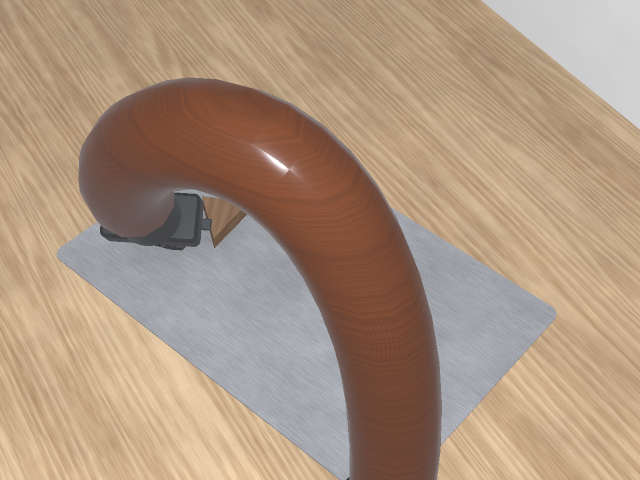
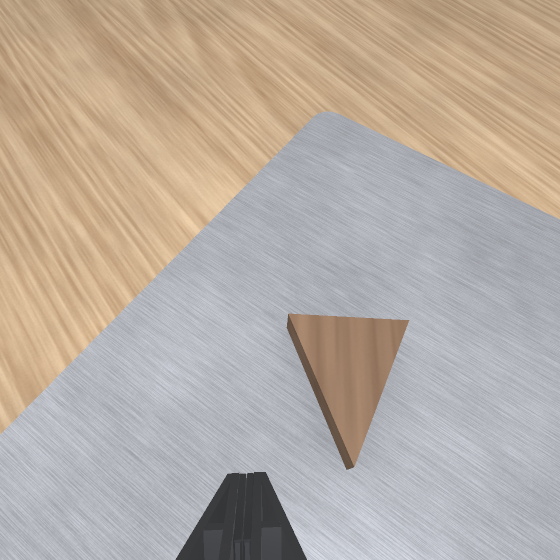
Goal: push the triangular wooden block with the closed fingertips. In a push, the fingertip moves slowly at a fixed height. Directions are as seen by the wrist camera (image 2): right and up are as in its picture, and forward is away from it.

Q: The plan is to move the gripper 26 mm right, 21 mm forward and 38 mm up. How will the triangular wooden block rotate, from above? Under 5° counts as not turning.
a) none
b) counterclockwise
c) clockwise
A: c

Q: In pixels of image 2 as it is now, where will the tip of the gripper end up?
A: (320, 360)

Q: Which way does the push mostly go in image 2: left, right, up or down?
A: up

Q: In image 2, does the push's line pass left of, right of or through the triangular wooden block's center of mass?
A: Left of it

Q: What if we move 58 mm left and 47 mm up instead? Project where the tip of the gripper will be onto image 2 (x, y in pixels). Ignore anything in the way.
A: (65, 345)

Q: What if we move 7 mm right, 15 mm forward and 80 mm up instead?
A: (269, 244)
